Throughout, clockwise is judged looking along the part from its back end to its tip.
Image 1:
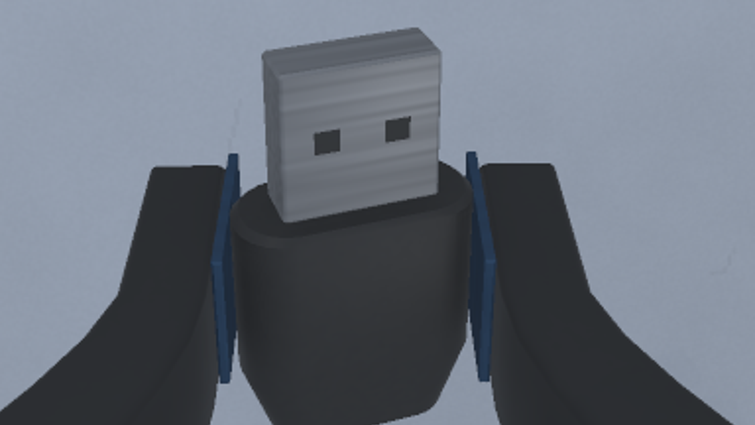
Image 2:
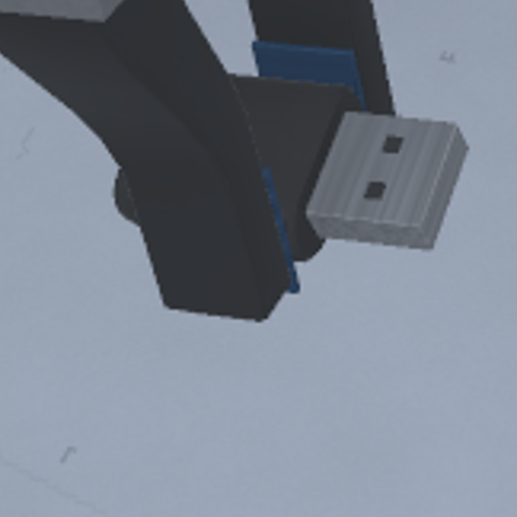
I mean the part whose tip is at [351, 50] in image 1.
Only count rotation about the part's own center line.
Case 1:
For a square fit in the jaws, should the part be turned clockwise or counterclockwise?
counterclockwise
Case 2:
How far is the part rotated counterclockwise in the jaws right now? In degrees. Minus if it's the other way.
-19
